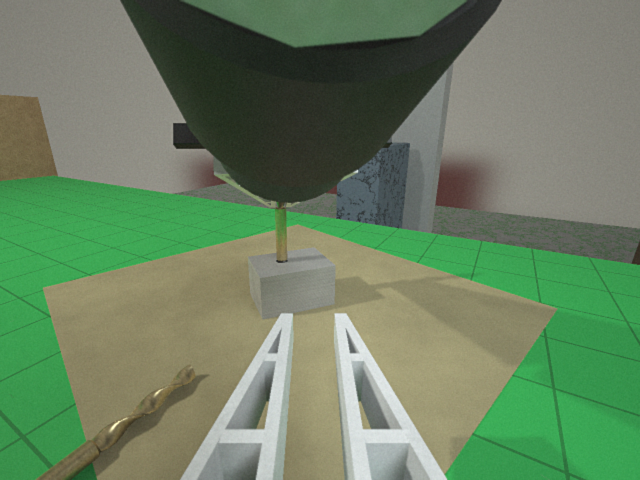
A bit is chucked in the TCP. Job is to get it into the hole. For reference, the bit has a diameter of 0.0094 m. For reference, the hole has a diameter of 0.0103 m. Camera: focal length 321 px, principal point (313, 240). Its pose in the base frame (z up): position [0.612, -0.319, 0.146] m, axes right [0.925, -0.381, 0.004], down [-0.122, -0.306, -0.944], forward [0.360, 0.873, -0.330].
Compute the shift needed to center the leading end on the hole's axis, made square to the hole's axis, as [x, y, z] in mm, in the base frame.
[-0.1, 0.0, 0.0]
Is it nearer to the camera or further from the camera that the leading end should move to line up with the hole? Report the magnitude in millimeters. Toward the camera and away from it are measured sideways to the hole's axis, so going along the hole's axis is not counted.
Hard to tell from this view: probably between 4.0 mm nearer and 6.0 mm further. I'd look again from closer, or from another side.
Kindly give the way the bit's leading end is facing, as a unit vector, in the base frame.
[0.00, 0.00, -1.00]
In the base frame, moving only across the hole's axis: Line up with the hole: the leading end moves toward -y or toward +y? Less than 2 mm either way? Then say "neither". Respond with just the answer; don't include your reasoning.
neither
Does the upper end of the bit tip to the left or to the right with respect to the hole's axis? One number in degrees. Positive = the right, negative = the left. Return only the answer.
0.1
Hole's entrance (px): (281, 260)
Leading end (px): (282, 259)
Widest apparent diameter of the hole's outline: 12 px
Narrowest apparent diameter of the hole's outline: 5 px
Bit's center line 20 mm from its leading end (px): (281, 237)
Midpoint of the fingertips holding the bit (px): (280, 199)
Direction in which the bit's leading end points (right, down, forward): [0.00, 0.94, 0.33]
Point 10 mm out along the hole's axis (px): (281, 250)
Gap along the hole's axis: 1.1 mm
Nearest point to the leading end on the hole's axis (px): (281, 259)
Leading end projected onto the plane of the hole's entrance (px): (282, 260)
